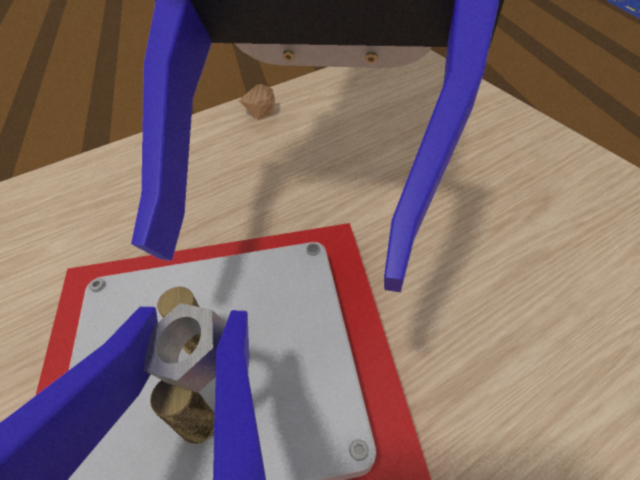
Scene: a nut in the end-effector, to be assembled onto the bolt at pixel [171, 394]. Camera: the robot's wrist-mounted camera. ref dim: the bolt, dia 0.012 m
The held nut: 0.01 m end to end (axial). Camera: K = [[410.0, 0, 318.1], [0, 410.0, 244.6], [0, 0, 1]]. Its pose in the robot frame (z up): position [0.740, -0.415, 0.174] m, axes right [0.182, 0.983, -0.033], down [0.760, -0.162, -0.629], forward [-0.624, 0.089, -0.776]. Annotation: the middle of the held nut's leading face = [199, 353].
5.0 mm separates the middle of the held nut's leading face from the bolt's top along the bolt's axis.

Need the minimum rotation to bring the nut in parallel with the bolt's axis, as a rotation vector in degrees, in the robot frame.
[-15, 1, 0]

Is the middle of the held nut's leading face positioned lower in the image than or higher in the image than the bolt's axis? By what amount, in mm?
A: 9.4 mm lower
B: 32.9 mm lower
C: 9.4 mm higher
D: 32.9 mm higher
C

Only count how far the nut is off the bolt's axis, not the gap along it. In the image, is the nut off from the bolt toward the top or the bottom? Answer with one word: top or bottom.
top

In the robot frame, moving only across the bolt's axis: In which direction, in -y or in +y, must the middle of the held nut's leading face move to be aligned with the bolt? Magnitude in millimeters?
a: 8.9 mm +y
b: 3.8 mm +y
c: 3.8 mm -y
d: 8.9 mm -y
d

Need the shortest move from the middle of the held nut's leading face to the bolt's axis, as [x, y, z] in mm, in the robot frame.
[7.9, -8.9, 0.0]

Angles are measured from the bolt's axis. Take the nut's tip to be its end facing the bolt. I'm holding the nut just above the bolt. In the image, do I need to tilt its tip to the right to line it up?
No

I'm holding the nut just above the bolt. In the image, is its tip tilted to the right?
Yes

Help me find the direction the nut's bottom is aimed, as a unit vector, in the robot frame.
[0.01, 0.27, -0.96]

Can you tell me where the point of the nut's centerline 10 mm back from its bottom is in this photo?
[179, 339]

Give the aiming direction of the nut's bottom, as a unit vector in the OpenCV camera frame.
[0.30, 0.57, 0.77]

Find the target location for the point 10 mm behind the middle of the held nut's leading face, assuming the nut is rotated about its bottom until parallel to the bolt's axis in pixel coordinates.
[189, 337]

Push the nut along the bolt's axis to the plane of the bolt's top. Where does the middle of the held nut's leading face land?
[203, 361]

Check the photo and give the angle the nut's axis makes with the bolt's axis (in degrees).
15°
